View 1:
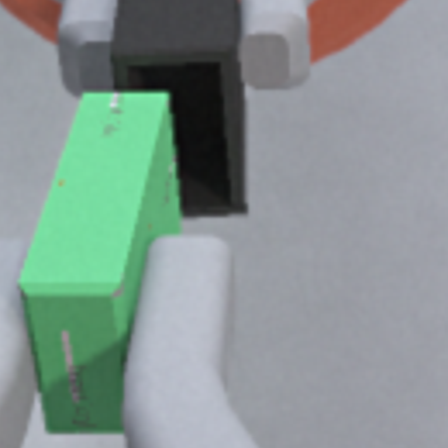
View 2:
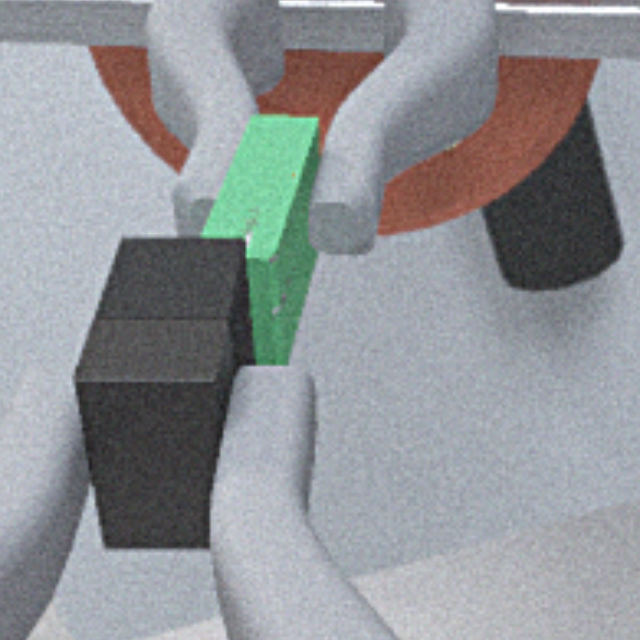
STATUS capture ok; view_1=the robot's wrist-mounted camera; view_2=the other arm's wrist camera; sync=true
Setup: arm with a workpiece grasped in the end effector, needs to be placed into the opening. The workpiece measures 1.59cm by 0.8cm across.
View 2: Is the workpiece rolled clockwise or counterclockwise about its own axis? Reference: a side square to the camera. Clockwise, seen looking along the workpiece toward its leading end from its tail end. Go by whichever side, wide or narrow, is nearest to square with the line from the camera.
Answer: clockwise
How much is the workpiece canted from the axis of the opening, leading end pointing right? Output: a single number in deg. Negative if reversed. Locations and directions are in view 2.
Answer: -4
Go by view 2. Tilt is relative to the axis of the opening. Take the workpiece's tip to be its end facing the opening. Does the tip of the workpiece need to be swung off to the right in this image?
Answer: Yes.
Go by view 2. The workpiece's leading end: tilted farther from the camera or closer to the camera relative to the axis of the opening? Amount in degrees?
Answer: 1 degree farther
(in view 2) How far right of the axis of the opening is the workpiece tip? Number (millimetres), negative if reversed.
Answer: 5
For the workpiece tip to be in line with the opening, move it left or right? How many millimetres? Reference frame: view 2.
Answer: 5 mm left
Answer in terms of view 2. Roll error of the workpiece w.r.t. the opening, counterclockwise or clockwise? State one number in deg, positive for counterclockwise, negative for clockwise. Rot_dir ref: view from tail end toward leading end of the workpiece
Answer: 0
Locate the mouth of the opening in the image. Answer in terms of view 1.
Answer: (181, 138)
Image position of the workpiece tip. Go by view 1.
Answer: (135, 160)
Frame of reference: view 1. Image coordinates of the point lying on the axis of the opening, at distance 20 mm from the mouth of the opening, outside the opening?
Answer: (174, 253)
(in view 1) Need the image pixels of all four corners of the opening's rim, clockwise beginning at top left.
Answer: (126, 65), (220, 61), (232, 206), (144, 211)
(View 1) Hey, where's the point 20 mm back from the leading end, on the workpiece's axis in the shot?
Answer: (103, 279)
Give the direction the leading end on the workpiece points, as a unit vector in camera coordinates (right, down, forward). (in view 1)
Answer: [0.00, -0.55, 0.83]
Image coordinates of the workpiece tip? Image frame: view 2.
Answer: (240, 317)
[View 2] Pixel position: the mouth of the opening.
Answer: (193, 318)
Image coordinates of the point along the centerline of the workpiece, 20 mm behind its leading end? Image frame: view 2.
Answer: (273, 221)
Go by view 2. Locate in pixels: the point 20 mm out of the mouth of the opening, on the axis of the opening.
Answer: (216, 221)
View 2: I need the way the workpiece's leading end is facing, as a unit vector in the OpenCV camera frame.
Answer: [-0.08, 0.57, -0.82]
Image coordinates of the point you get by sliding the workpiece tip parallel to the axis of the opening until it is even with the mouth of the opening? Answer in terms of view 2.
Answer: (239, 327)
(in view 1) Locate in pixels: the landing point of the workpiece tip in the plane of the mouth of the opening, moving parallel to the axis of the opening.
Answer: (136, 150)
